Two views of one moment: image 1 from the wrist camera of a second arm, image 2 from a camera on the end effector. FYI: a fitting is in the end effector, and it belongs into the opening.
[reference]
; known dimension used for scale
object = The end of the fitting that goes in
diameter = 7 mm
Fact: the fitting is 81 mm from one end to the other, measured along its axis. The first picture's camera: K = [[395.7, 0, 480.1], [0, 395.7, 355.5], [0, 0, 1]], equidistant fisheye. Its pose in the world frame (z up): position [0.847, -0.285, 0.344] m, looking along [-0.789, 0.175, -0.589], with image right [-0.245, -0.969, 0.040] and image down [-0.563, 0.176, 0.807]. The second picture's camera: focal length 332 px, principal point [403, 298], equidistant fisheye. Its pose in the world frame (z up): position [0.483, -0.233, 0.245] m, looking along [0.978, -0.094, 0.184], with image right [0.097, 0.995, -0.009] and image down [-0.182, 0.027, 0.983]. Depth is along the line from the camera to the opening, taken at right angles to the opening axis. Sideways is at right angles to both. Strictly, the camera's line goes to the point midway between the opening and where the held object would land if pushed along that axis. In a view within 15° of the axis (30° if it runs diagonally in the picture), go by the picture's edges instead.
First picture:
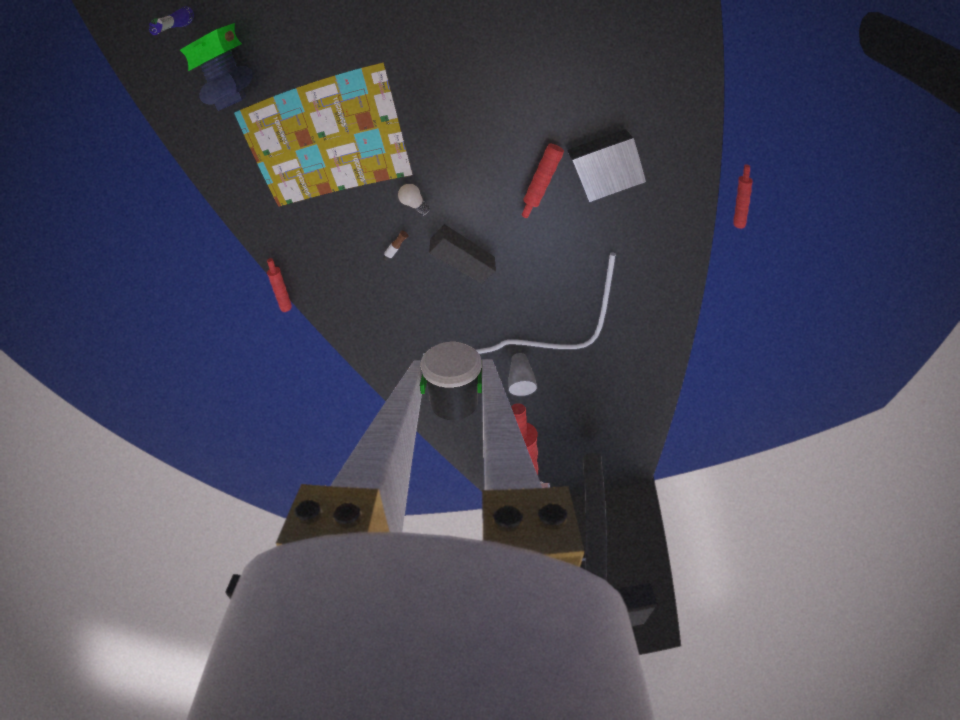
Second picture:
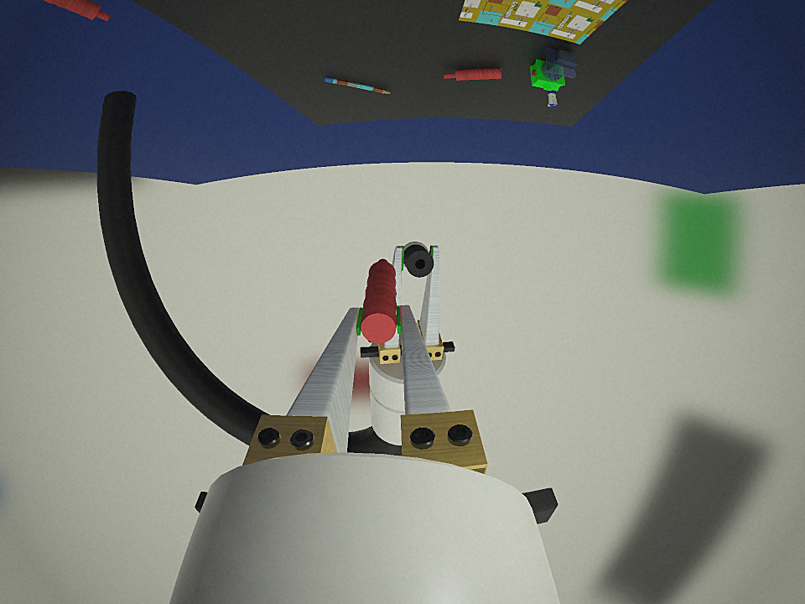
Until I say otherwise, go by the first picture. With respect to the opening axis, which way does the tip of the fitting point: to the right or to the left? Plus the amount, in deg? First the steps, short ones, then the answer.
Tip at [517, 408]
10 mm back along its center line: [518, 424]
If it were straight, that would be at [516, 423]
The difference has a component of 2.6 px to the right
At about 2.2 px/mm, that's 2.6 / 2.2 = 1.2 mm
Its rear end leans asin(1.2 / 10) = 7° that way, so its tip points to the left
Answer: 7° left

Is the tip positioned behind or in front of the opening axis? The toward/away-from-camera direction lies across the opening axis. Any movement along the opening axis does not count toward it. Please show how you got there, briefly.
The first picture: tip at [517, 408], opening at [454, 401]
The second picture: tip at [382, 263], opening at [420, 264]
Let g be the gap along the axis, d the offset away from the first picture's camera, and s the offset to the right in the first picture
s ≈ 26.8 mm
In the first picture it looks 5.5 mm out along the axis: 0.66 g - 0.75 d + 0.09 s = 5.5
In the second picture it looks -19.7 mm across the axis (right is positive): 0.55 d - 0.84 s = -19.7
Solving: g = 10.5 mm, d = 5.1 mm
Answer: behind

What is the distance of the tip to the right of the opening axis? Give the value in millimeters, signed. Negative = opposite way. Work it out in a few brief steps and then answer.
Tip at [517, 408], opening at [454, 401]
Gap along the axis ≈ 10.1 mm
Pushed straight in, it lands at [519, 393]
Its miss has a component of 65.2 px to the right
Scale that way ≈ 2.43 px/mm
Offset = 65.2 / 2.43 = 26.8 mm
Answer: 26.8
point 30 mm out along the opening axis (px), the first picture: [457, 443]
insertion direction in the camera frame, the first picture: [0.00, -0.74, -0.67]
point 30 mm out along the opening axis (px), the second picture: [429, 278]
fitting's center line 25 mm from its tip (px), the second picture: [381, 278]
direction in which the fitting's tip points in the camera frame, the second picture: [-0.03, -0.44, 0.90]
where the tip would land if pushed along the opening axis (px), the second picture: [381, 259]
